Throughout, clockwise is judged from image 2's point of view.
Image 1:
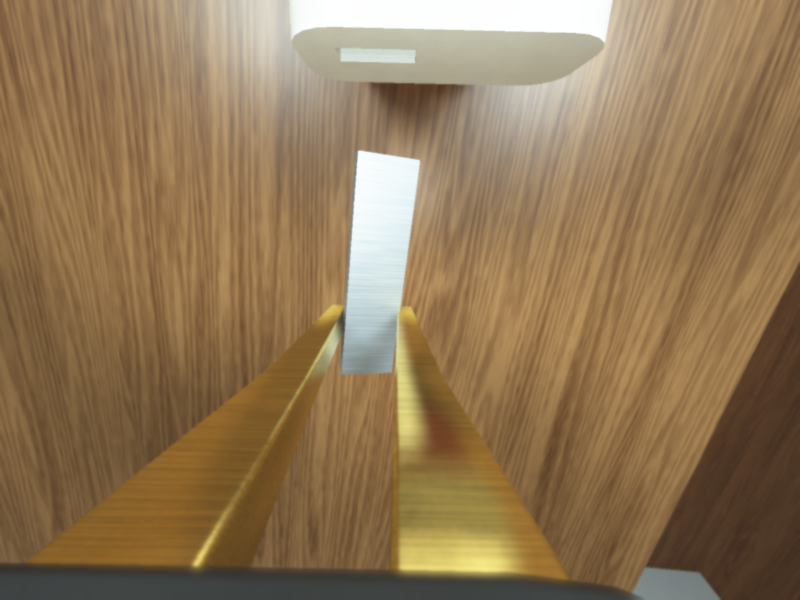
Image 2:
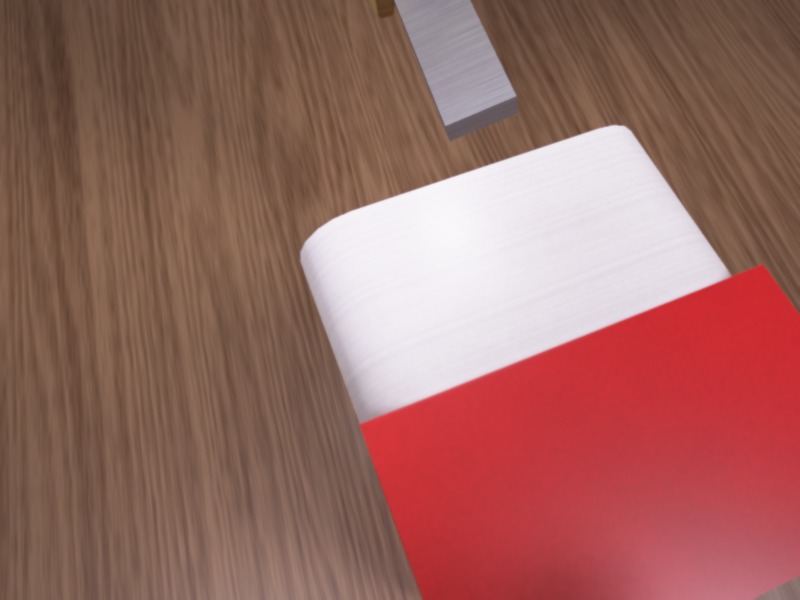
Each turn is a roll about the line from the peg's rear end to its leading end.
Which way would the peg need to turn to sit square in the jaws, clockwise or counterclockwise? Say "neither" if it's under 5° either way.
Clockwise
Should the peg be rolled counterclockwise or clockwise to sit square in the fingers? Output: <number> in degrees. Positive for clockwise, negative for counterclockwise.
16
